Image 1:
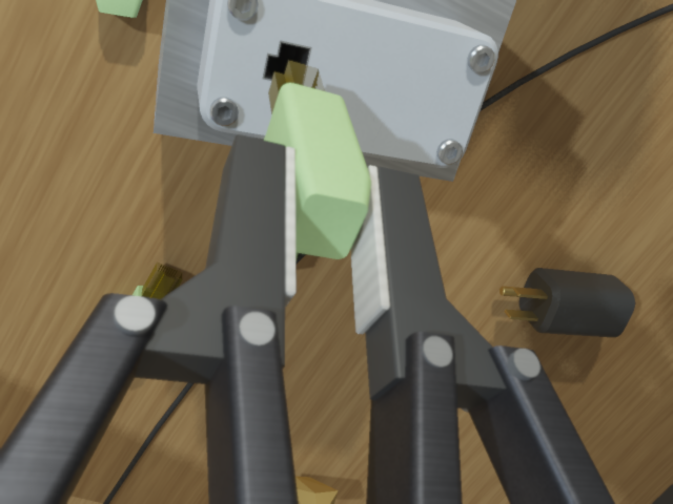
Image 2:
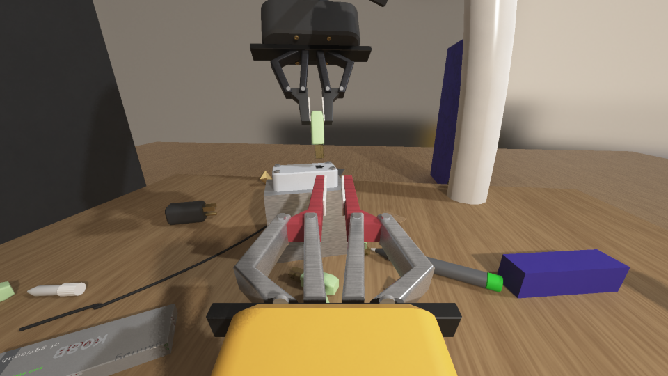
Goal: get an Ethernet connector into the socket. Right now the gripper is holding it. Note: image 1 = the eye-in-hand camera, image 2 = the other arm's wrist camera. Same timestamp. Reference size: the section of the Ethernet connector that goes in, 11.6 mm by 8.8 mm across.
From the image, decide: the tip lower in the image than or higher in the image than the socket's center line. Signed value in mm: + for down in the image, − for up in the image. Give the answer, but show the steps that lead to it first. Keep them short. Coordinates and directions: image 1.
Tip at (295, 88), socket at (290, 71)
Gap along the axis ≈ 9.2 mm
Pushed straight in, it lands at (288, 77)
Its miss has a component of 6.2 px down in the image
Scale that way ≈ 4.37 px/mm
Offset = 6.2 / 4.37 = 1.4 mm
Final answer: 1.4
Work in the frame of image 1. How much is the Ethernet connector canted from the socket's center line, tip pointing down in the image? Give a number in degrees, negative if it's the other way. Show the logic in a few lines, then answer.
Tip at (295, 88)
30 mm back along its center line: (312, 162)
If it were straight, that would be at (322, 132)
The difference has a component of 30.1 px down in the image
At about 5.23 px/mm, that's 30.1 / 5.23 = 5.8 mm
Its back end leans asin(5.8 / 30) = 11° that way, so its tip points up in the image
Final answer: -11
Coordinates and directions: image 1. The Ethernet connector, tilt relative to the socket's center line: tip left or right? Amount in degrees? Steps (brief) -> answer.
Tip at (295, 88)
30 mm back along its center line: (312, 162)
If it were straight, that would be at (322, 132)
The difference has a component of 10.0 px left
At about 5.43 px/mm, that's 10.0 / 5.43 = 1.8 mm
Its back end leans asin(1.8 / 30) = 3° that way, so its tip points right
Final answer: Right, 3°
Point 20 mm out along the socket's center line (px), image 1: (305, 95)
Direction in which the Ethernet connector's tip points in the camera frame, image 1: [-0.15, -0.65, 0.75]
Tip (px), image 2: (318, 158)
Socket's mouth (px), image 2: (318, 166)
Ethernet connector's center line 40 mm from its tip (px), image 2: (316, 120)
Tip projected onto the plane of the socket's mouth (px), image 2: (318, 166)
